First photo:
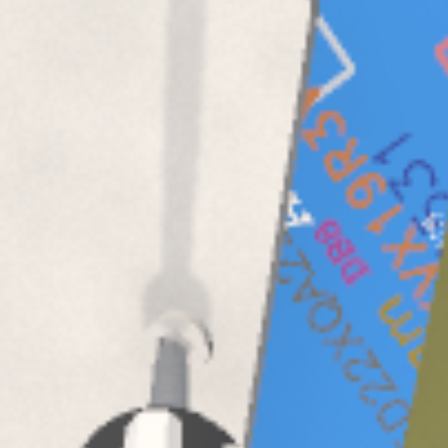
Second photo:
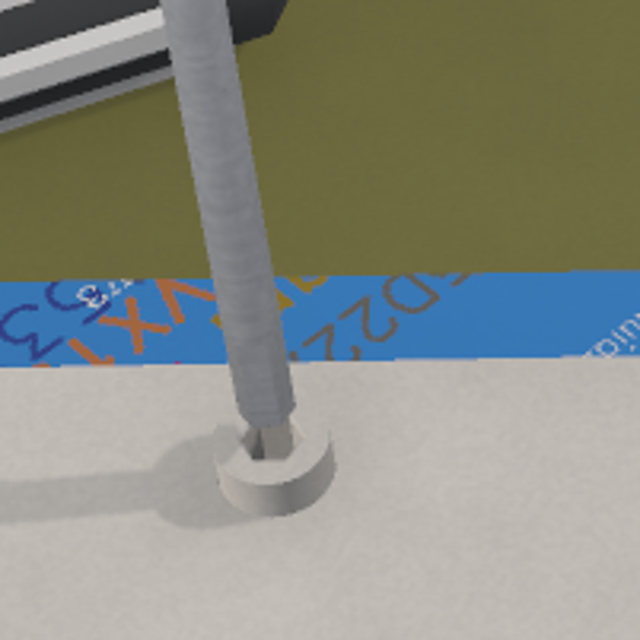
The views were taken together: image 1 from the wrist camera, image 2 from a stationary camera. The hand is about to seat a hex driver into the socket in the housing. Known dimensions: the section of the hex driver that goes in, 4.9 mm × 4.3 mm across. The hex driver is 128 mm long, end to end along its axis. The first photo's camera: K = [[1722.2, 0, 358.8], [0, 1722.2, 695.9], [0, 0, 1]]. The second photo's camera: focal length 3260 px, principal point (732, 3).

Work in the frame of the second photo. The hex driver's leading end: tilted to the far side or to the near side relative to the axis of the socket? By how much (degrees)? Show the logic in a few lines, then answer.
If it were straight, the hex driver would be seen about 39° from end-on
It's seen about 47° from end-on
Its tail end leans 47 - 39 = 8° to the far side, so its leading end points to the near side
=> near side, 8°

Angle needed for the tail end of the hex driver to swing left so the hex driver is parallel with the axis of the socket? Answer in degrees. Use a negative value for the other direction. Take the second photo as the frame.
0
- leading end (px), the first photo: (172, 355)
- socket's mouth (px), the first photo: (174, 350)
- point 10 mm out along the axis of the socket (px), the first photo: (163, 364)
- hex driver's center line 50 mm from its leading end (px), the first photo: (166, 433)
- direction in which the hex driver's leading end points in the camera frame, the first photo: [-0.09, -0.37, 0.92]
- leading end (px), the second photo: (267, 412)
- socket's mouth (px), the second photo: (271, 437)
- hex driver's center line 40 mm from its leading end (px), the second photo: (201, 46)
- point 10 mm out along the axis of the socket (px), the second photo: (259, 364)
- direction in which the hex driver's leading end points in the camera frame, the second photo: [0.04, 0.80, 0.60]
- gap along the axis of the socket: 3.3 mm
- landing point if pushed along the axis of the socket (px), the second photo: (271, 435)
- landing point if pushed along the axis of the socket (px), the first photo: (175, 351)
